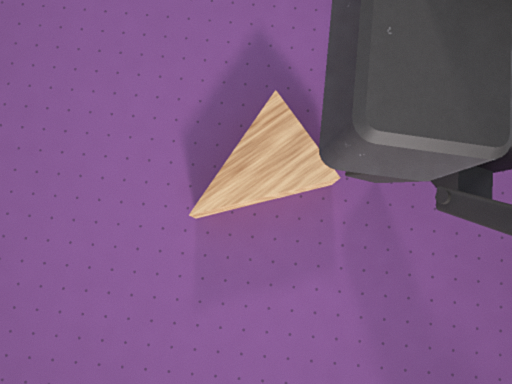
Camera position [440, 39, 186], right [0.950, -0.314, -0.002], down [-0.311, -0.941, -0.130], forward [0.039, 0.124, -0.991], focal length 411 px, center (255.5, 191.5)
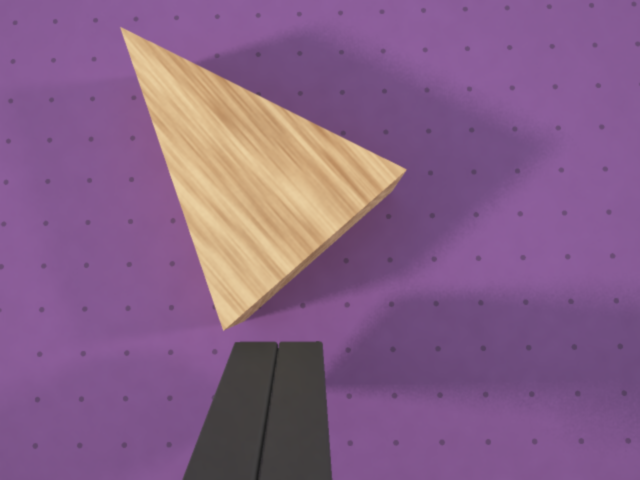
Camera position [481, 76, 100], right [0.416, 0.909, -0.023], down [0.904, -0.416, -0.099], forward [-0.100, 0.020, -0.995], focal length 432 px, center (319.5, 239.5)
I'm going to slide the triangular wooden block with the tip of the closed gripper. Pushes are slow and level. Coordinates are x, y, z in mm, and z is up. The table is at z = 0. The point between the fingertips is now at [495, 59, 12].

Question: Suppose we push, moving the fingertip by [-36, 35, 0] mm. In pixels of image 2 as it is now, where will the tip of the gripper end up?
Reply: [362, 146]

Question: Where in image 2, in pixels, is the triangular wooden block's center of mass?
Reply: [256, 183]

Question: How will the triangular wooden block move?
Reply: It slides, and turns counterclockwise by about 20° (seen from above).
